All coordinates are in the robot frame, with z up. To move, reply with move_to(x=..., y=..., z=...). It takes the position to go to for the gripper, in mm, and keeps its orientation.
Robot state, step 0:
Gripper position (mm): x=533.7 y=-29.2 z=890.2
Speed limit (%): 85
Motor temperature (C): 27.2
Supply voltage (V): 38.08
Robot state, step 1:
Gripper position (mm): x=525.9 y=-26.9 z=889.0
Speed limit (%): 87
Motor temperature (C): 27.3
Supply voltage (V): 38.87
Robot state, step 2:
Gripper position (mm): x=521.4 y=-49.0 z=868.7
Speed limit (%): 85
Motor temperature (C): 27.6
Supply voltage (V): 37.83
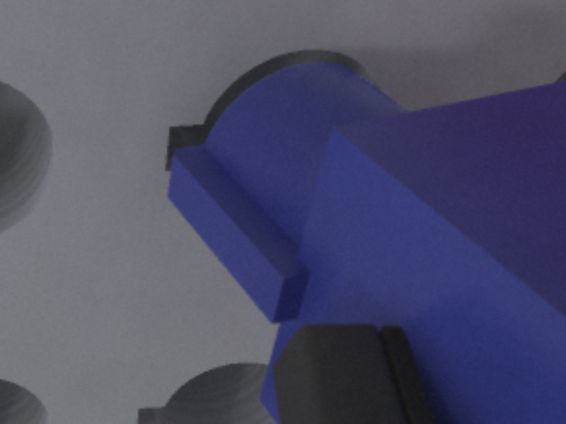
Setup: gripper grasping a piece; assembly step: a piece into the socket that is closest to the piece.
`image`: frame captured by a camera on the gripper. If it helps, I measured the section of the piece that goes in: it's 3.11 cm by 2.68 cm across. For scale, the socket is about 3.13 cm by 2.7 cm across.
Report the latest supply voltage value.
37.83 V
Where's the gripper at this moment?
x=521.4 y=-49.0 z=868.7
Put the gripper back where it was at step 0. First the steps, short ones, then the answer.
Now at x=521.4 y=-49.0 z=868.7
Move by x=12.3 y=19.8 z=21.5
x: 521.4 + 12.3 = 533.7
y: -49.0 + 19.8 = -29.2
z: 868.7 + 21.5 = 890.2
So: move_to(x=533.7, y=-29.2, z=890.2)
